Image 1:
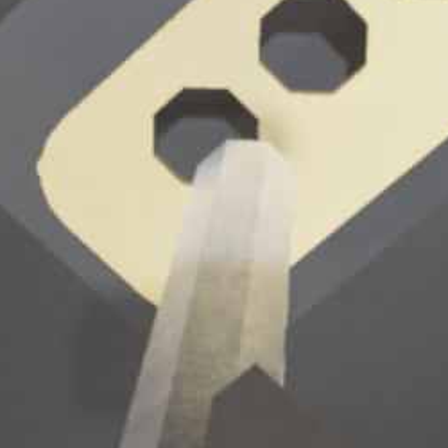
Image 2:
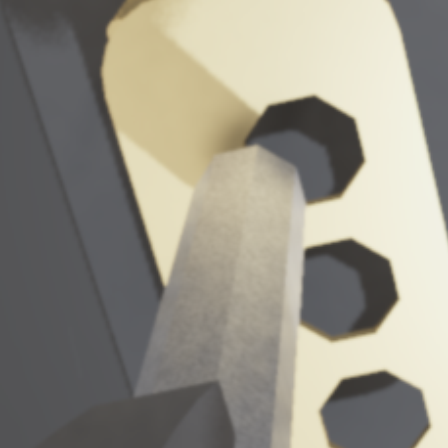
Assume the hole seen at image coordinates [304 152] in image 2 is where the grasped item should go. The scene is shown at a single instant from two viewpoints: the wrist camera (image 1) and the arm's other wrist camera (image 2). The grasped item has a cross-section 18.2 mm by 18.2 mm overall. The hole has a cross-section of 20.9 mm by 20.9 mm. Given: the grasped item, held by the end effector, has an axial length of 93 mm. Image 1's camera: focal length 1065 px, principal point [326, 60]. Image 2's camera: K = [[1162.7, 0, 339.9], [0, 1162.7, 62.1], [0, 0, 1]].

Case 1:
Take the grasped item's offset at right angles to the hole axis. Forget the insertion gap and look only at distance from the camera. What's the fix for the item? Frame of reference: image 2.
Move it toward the camera.
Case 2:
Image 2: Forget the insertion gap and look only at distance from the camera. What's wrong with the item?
Too far from the camera.
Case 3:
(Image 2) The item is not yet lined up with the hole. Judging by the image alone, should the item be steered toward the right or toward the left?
Toward the right
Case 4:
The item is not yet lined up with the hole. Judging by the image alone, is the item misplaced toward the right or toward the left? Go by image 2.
Toward the left
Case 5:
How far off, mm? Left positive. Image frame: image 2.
8.7 mm
